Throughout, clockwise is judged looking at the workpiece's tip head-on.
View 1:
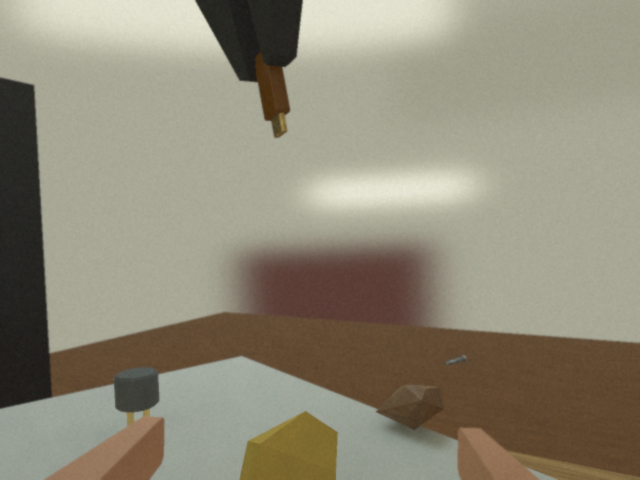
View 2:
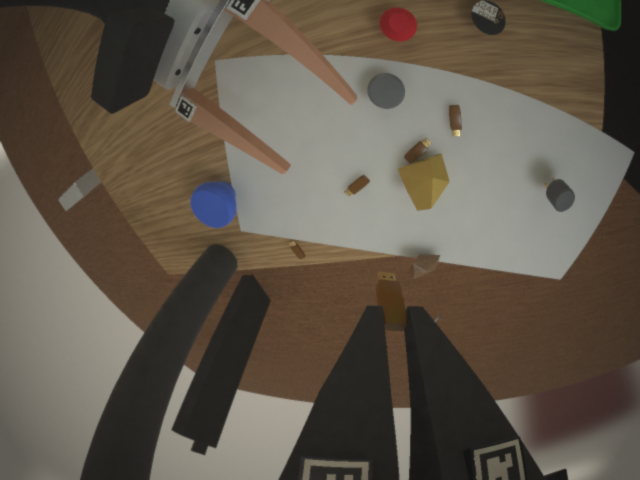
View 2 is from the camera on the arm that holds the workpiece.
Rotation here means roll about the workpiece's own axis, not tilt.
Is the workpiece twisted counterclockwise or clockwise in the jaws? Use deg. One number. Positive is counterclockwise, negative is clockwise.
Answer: 7
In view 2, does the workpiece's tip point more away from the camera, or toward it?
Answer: Away
